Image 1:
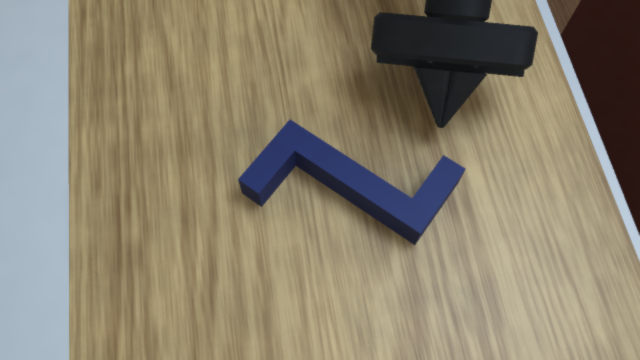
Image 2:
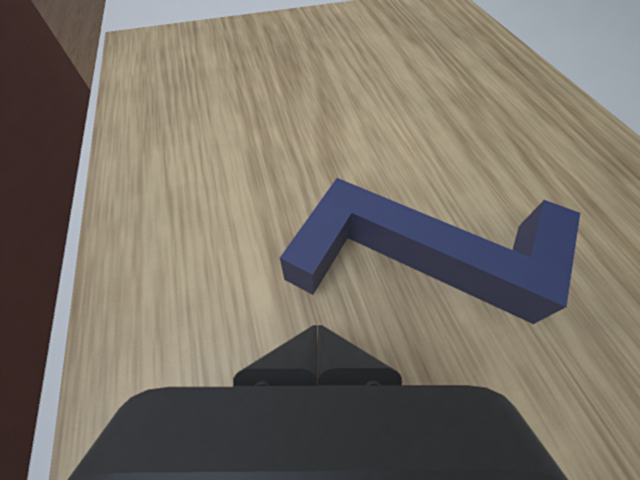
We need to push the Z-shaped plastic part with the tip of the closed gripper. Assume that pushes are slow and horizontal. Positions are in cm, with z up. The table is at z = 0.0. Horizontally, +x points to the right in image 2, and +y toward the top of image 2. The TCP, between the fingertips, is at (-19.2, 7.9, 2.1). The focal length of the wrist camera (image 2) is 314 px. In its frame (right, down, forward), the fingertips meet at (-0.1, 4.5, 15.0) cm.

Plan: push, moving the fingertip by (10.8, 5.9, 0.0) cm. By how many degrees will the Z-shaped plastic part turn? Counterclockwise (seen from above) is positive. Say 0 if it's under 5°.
21
